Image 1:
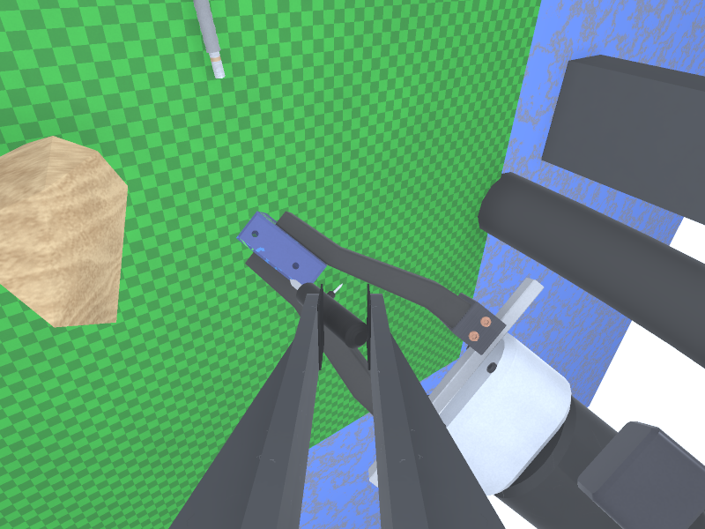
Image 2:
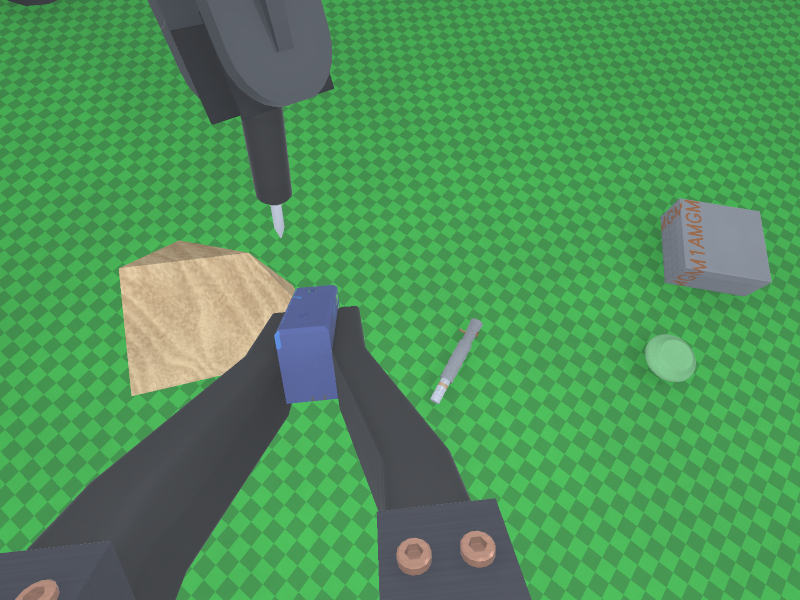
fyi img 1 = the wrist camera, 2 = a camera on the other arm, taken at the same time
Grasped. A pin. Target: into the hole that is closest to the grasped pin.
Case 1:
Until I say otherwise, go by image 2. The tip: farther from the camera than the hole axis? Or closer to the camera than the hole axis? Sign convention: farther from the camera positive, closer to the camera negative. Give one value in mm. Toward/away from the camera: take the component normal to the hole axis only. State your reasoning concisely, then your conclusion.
Tip at (280,237), hole at (303,314)
Gap along the axis ≈ 23.1 mm
Pushed straight in, it lands at (294,319)
Its miss has a component of 2.8 px closer to the camera
Scale that way ≈ 1.28 px/mm
Offset = 2.8 / 1.28 = 2.2 mm
Answer: -2.2

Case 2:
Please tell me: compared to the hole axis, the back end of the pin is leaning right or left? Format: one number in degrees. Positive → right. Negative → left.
1

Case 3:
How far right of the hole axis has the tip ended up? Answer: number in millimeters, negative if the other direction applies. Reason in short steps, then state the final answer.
Tip at (280,237), hole at (303,314)
Gap along the axis ≈ 23.1 mm
Pushed straight in, it lands at (294,319)
Its miss has a component of 9.8 px left
Scale that way ≈ 3.65 px/mm
Offset = 9.8 / 3.65 = 2.7 mm
Answer: -2.7

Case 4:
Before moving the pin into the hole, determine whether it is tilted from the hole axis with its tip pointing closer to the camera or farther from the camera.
Farther
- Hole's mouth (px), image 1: (295,265)
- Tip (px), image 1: (290,279)
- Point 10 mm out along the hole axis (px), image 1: (292,267)
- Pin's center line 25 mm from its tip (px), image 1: (320,304)
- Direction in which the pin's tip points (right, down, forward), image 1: [-0.50, -0.30, 0.81]
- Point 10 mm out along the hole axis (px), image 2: (298,281)
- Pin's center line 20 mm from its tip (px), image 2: (271,174)
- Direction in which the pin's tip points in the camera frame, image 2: [-0.10, 0.60, 0.80]
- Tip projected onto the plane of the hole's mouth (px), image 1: (297,273)

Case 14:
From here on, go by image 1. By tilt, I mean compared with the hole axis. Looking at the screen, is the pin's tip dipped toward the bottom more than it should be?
No

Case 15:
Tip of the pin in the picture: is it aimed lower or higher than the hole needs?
higher
